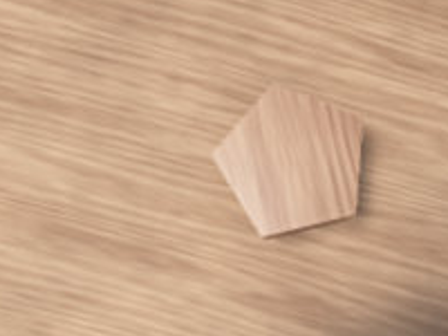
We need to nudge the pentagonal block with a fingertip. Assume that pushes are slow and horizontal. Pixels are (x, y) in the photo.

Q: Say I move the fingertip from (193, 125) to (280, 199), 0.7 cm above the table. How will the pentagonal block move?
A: It slides, and turns counterclockwise by about 50° (seen from above).
